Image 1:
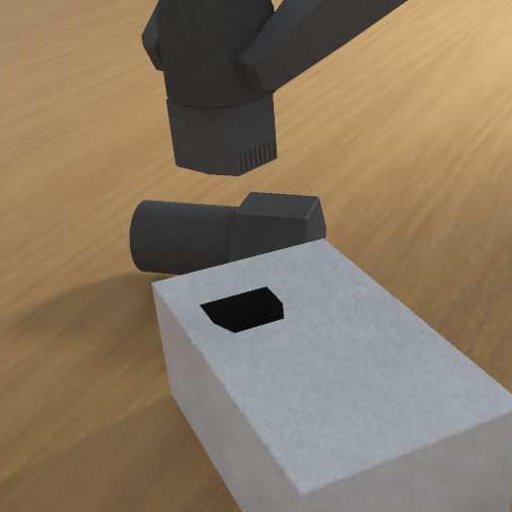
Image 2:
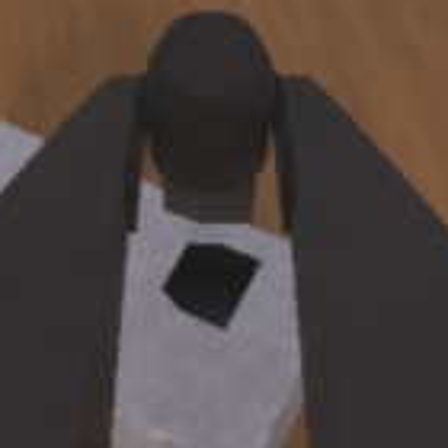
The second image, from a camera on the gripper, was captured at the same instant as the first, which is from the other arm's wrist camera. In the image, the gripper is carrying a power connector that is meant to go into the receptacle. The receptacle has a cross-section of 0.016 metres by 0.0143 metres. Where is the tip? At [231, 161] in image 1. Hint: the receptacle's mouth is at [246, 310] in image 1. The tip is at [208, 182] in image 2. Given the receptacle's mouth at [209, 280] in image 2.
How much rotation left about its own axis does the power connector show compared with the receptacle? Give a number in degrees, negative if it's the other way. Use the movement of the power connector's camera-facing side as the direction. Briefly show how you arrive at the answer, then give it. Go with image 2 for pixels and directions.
Across its tip, its midline runs from [164, 182] to [251, 182]
Matched to the receptacle, that would run from [169, 166] to [247, 198]
So it's rolled about 26° right
Final answer: -26
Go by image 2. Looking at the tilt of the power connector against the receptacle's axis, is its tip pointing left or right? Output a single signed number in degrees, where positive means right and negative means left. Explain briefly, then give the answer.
Tip at [208, 182]
30 mm back along its center line: [210, 63]
If it were straight, that would be at [207, 62]
The difference has a component of 3.4 px right
At about 7.33 px/mm, that's 3.4 / 7.33 = 0.5 mm
Its rear end leans asin(0.5 / 30) = 1° that way, so its tip points left
Final answer: -1
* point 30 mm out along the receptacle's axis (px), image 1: [232, 176]
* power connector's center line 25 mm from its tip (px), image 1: [216, 18]
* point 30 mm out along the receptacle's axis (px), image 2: [208, 192]
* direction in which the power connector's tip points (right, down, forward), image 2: [-0.02, 0.64, 0.77]
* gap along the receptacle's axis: 33.1 mm
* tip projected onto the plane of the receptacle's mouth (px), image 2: [208, 280]
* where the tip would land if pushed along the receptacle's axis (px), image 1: [246, 310]
